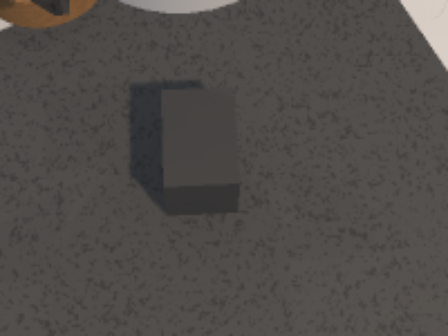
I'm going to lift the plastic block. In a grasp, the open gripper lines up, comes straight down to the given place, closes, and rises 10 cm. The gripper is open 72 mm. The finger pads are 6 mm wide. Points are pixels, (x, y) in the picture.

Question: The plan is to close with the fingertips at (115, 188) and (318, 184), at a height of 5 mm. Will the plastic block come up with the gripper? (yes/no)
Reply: yes
